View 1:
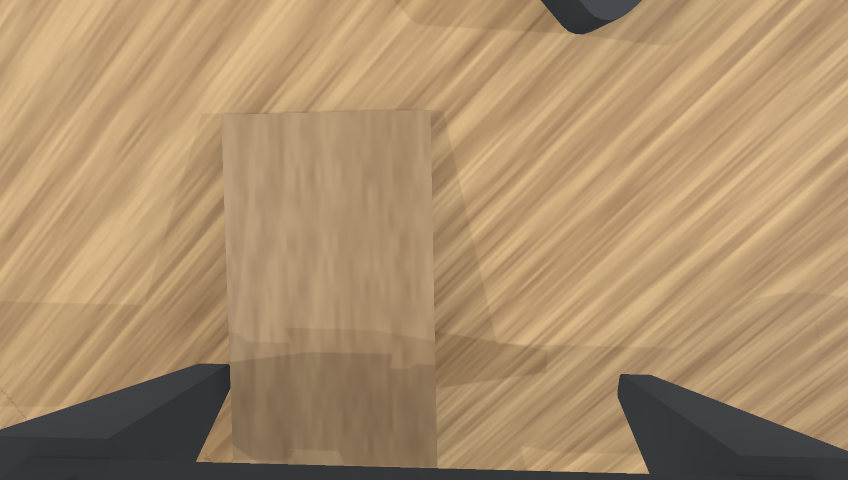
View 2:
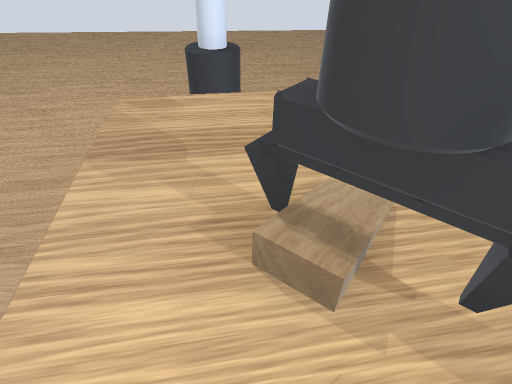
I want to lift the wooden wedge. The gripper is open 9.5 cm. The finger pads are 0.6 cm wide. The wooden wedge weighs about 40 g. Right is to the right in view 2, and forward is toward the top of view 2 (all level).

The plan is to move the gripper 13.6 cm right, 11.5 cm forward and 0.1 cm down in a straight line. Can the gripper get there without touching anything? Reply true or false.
false
